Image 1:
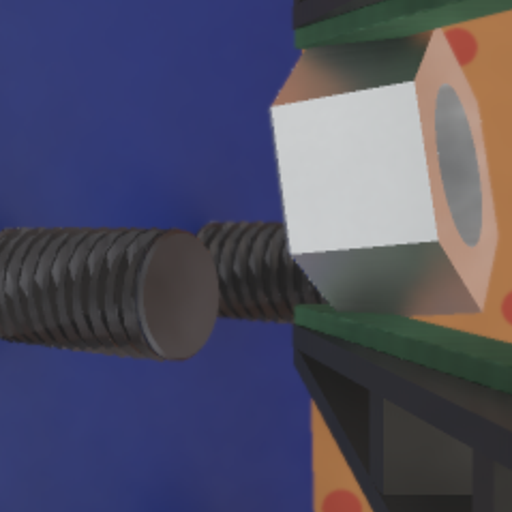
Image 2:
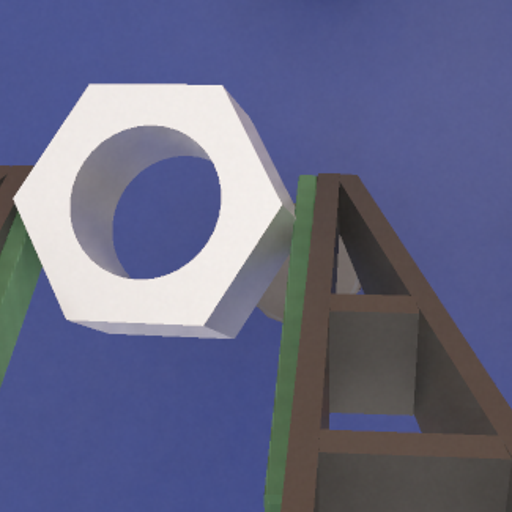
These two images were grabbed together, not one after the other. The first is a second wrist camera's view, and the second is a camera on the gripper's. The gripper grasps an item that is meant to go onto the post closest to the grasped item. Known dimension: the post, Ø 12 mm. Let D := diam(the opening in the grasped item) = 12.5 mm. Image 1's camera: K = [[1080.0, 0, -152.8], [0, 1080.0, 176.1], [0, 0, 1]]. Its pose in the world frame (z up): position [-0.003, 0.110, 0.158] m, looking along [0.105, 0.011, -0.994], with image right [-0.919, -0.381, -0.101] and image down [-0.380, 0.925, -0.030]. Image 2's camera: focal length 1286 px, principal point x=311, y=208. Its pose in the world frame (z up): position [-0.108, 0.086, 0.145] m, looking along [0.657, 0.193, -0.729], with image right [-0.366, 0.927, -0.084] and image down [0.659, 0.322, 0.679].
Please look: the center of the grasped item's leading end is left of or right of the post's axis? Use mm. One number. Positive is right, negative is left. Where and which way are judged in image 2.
-9.4
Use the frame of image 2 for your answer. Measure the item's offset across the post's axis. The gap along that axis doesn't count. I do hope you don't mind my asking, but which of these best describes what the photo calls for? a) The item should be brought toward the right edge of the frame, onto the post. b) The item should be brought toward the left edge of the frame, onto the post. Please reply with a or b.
a
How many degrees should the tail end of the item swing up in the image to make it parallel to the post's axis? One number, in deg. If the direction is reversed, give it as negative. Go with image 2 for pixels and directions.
-11
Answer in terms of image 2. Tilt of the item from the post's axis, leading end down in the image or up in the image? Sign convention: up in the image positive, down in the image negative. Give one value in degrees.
-11
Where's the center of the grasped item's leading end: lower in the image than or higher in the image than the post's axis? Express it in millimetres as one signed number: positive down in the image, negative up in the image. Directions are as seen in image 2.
-3.7
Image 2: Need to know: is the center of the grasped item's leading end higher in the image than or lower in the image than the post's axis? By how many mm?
higher, 3.7 mm
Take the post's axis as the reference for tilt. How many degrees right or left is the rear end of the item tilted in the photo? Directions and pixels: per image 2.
6° left.
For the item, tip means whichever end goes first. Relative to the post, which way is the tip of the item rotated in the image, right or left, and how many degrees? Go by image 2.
Right, 6 degrees
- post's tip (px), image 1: x=182, y=295
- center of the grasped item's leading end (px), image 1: x=320, y=183
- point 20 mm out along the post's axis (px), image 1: x=417, y=310
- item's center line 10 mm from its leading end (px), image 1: x=456, y=165
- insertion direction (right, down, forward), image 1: [-0.61, 0.03, 0.80]
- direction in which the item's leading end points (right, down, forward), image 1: [-0.74, 0.14, 0.65]
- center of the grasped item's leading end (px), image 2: x=181, y=225
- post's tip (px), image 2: x=300, y=263
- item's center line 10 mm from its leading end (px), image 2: x=145, y=202
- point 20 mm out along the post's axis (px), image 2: x=277, y=273
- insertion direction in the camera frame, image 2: [0.08, 0.00, 1.00]
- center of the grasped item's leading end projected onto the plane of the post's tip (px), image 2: x=202, y=224
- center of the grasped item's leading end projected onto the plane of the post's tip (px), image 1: x=202, y=186
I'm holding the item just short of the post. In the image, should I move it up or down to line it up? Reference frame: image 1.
down
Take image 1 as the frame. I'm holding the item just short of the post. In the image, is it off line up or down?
up
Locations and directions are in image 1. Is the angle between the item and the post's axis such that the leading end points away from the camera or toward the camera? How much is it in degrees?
toward, 11°
